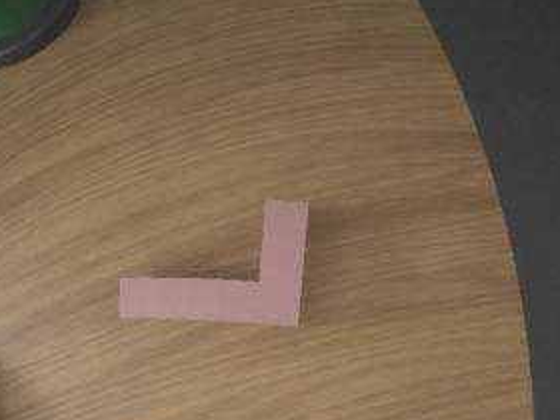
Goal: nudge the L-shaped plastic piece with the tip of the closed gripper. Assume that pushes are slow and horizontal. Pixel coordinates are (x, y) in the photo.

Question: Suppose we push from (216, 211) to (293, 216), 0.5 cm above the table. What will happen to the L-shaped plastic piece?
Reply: It slides, and turns clockwise by about 25° (seen from above).
